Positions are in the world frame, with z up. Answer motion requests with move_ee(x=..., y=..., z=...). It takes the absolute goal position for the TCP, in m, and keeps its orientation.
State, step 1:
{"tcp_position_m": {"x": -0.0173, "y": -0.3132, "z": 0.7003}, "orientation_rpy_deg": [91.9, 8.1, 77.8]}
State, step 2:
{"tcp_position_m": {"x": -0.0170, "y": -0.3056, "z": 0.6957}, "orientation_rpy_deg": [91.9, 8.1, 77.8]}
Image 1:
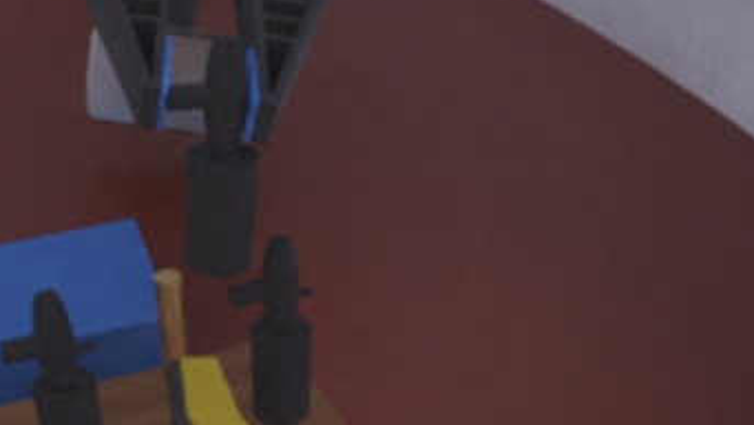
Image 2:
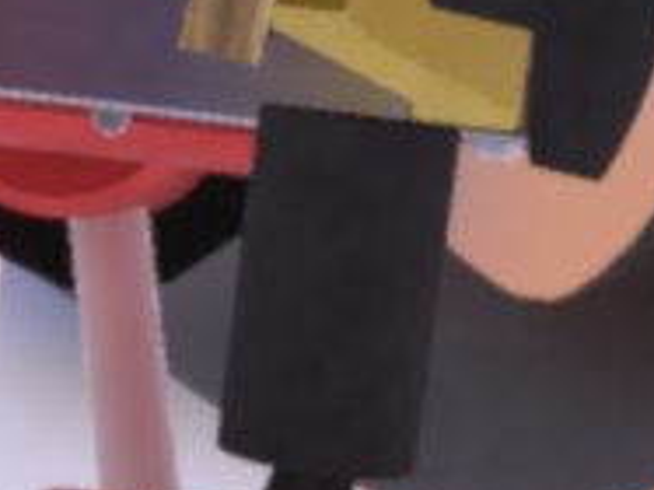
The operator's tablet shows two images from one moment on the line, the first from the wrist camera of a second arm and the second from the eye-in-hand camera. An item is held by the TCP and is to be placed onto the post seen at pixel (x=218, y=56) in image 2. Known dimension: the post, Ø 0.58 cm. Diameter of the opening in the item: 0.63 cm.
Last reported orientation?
[91.9, 8.1, 77.8]

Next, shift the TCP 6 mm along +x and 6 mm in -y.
move_ee(x=-0.0110, y=-0.3116, z=0.6957)

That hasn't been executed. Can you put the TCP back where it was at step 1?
move_ee(x=-0.0173, y=-0.3132, z=0.7003)
